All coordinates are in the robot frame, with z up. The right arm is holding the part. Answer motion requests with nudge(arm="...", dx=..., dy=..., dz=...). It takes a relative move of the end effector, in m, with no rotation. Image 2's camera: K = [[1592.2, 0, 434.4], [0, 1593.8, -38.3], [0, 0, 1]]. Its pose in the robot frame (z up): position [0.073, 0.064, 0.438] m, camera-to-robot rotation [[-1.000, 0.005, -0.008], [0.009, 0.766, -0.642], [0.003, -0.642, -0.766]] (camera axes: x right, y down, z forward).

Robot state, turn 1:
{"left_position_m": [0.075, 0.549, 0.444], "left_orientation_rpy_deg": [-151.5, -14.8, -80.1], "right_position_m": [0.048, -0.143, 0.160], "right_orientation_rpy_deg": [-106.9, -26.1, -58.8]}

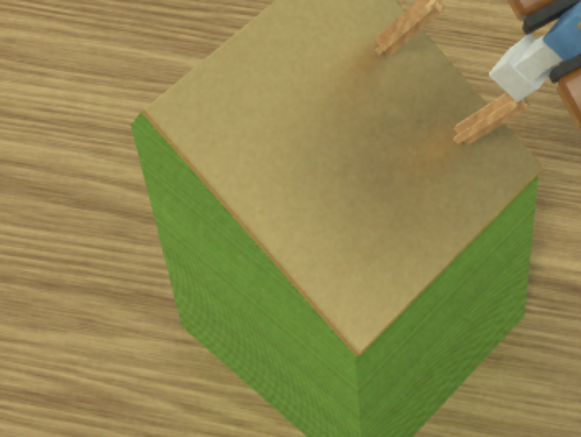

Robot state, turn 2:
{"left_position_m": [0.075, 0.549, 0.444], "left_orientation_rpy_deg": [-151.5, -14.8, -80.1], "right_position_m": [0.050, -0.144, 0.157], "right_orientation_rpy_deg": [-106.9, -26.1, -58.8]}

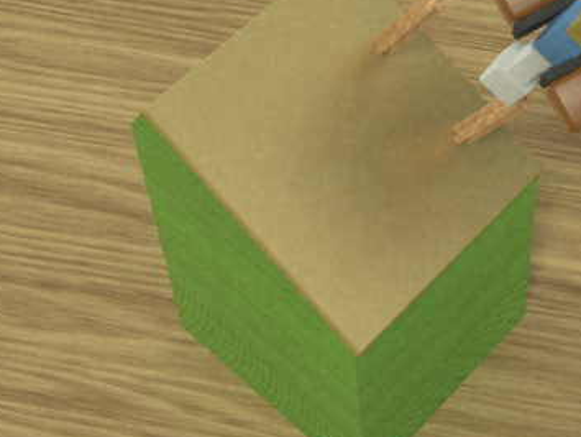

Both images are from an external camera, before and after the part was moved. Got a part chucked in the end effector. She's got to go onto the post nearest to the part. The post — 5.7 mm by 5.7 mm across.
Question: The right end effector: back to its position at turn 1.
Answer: nudge(arm="right", dx=-0.002, dy=0.001, dz=0.003)
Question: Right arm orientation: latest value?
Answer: [-106.9, -26.1, -58.8]
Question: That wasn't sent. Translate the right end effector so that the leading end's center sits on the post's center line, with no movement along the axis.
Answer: nudge(arm="right", dx=-0.004, dy=0.003, dz=-0.003)
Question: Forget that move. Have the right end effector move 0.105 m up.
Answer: nudge(arm="right", dx=0.000, dy=0.000, dz=0.105)
